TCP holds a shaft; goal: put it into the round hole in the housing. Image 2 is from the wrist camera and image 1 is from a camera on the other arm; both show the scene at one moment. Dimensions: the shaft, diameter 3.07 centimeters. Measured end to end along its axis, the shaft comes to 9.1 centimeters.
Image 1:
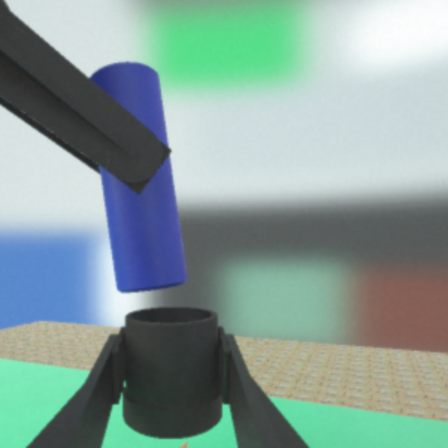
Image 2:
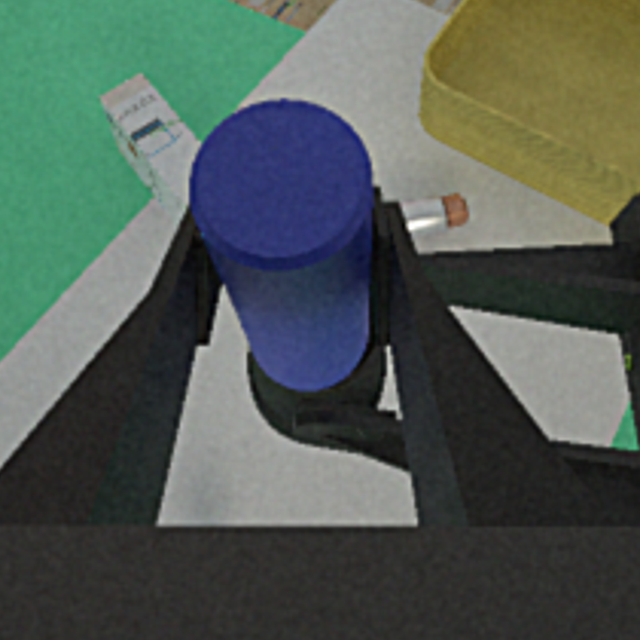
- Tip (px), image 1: x=152, y=287
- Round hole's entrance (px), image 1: x=171, y=314
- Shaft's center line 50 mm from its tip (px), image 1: x=136, y=172
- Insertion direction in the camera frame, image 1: [0.01, 1.00, 0.04]
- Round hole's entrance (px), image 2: x=317, y=315
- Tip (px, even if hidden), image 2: x=308, y=327
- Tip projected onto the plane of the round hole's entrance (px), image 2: x=308, y=344
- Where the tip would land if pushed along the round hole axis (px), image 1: x=153, y=313

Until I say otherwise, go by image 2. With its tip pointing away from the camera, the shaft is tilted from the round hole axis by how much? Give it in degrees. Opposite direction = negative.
+7

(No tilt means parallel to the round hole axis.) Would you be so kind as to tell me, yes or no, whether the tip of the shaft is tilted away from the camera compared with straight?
Yes

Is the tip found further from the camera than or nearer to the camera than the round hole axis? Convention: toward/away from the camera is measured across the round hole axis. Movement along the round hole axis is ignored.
Nearer

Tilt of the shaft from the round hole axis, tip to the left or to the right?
Right
